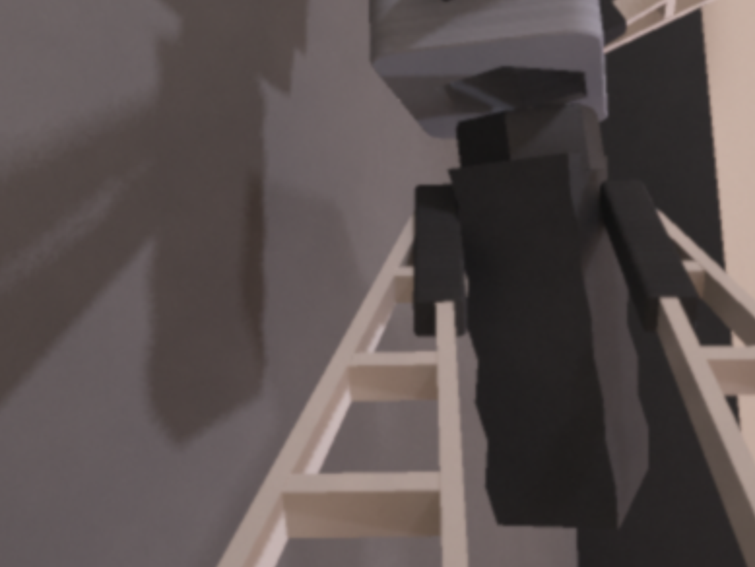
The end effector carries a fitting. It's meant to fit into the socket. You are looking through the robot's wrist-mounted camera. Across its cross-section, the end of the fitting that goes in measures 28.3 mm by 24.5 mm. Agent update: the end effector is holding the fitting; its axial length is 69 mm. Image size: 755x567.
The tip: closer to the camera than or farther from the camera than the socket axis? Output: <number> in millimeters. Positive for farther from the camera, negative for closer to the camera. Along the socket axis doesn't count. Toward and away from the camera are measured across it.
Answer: 0.6

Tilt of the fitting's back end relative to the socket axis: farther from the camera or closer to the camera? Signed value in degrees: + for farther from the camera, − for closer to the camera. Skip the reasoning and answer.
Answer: 11

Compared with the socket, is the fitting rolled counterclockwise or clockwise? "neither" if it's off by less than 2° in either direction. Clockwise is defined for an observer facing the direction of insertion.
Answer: counterclockwise

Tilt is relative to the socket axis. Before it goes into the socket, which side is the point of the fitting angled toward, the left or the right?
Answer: It's angled toward the left.

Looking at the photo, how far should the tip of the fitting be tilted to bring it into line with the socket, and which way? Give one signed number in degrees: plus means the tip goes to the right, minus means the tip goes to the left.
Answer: 3°
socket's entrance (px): (513, 92)
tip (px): (526, 114)
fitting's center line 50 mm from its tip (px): (563, 384)
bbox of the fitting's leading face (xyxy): [461, 103, 591, 124]
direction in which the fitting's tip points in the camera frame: [-0.11, -0.98, 0.17]
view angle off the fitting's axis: 84°
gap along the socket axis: 4.4 mm
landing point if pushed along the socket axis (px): (524, 92)
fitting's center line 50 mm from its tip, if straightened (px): (550, 391)
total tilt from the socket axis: 11°
